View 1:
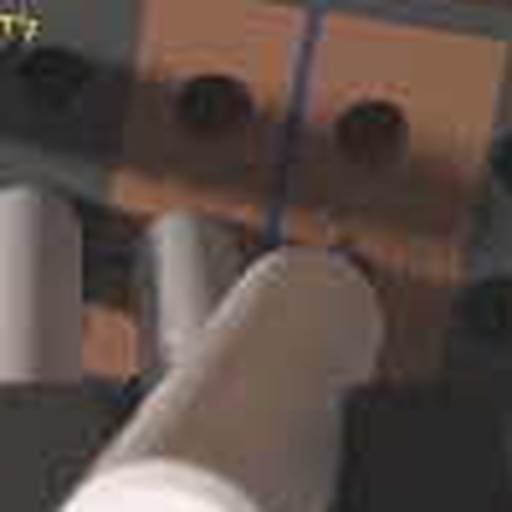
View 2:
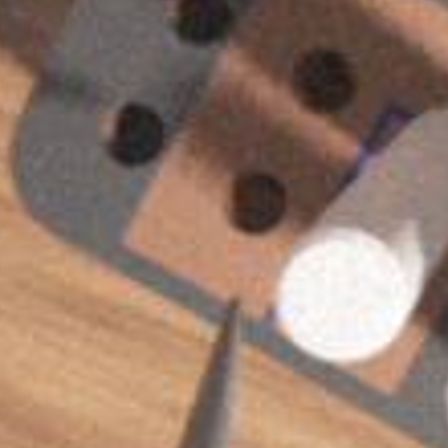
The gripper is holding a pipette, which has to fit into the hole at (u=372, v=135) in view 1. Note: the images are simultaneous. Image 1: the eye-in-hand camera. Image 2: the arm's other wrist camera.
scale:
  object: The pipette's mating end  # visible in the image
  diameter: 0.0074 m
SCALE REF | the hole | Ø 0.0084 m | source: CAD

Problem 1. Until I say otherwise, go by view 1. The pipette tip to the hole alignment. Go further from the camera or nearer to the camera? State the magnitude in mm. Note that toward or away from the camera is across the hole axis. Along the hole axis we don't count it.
3.9 mm further
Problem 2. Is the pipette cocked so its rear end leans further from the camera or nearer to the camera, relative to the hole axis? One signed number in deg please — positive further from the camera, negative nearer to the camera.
-17
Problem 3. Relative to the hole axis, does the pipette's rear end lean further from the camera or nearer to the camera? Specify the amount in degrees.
17° nearer
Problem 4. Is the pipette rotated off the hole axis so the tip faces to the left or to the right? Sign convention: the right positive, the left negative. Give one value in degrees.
6
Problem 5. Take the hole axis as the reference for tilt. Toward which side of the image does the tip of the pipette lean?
Right
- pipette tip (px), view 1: [348, 242]
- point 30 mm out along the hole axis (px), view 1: [411, 241]
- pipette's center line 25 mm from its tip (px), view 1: [327, 281]
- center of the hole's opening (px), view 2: [254, 203]
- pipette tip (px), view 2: [236, 301]
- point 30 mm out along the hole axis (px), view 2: [195, 255]
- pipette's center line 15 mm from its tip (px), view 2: [219, 376]
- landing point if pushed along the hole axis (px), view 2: [298, 235]
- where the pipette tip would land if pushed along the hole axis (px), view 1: [312, 119]
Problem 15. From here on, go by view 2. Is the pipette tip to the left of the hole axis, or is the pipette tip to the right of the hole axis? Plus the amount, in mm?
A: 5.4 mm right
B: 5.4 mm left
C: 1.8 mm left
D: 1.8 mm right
A
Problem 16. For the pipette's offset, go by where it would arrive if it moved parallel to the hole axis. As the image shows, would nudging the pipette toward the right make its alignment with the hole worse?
Yes
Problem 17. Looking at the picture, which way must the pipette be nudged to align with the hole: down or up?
Up
